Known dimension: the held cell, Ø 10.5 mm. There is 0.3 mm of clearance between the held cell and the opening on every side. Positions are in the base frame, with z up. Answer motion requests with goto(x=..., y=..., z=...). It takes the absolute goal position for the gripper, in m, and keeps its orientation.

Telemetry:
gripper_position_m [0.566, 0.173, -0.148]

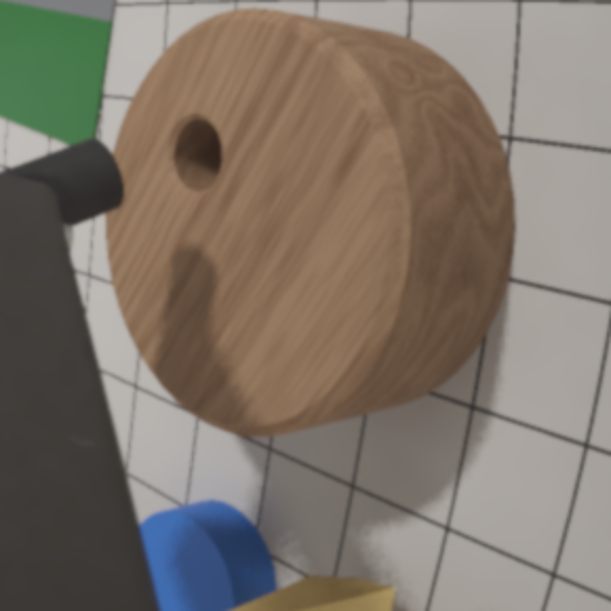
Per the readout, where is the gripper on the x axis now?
0.566

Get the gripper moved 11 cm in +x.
goto(x=0.676, y=0.173, z=-0.148)
